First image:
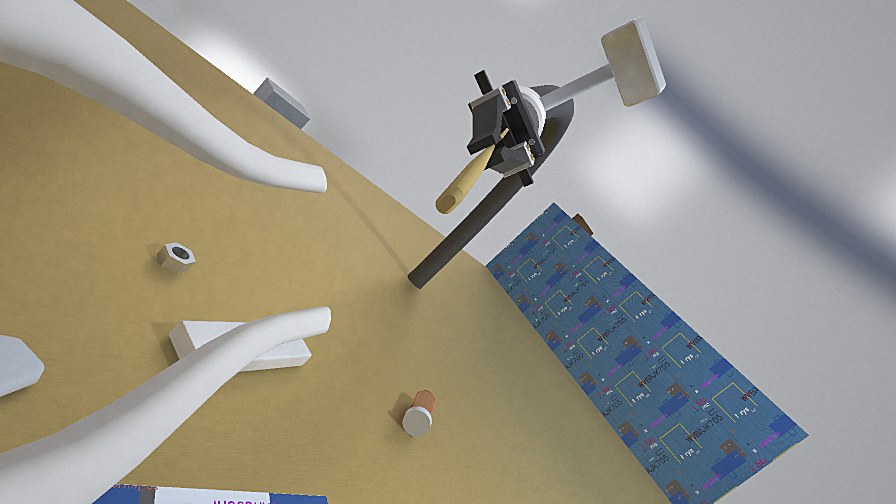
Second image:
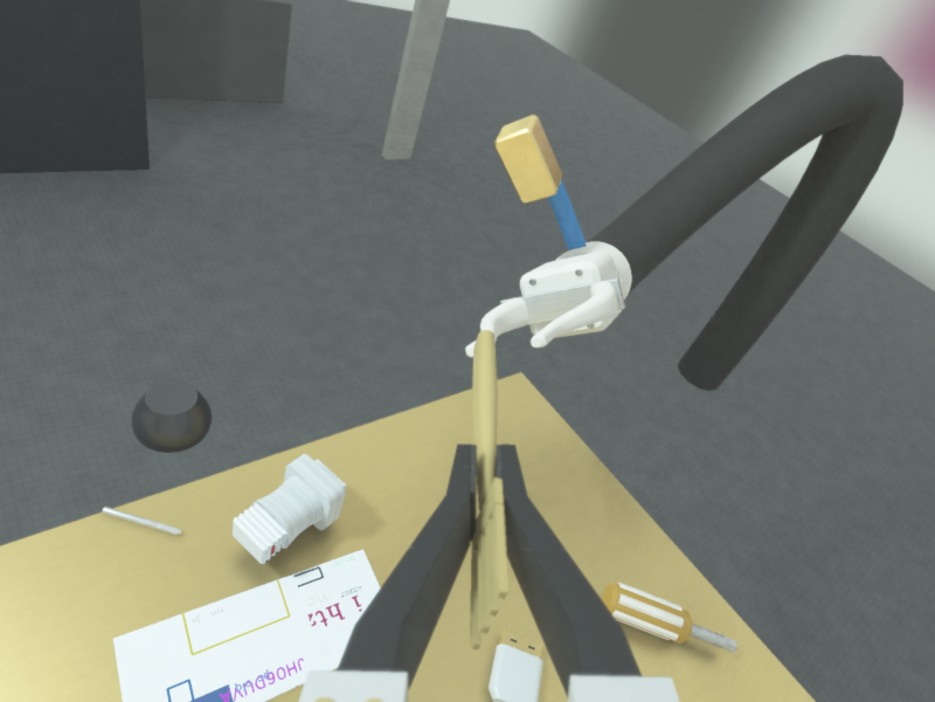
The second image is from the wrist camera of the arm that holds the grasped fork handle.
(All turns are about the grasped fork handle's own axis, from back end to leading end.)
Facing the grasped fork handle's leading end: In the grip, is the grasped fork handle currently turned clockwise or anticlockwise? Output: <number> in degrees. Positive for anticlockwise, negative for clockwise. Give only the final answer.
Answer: 19.4
